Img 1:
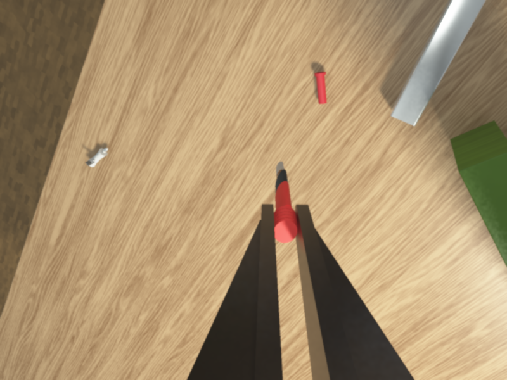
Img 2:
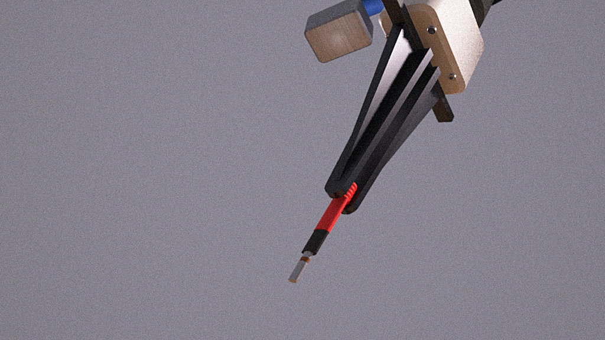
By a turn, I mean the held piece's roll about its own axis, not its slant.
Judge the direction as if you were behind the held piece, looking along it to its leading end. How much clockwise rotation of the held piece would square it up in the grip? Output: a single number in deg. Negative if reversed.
-15.2

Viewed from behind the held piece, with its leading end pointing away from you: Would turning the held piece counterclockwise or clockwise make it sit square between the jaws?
counterclockwise

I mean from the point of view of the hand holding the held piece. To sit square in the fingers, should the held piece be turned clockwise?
no
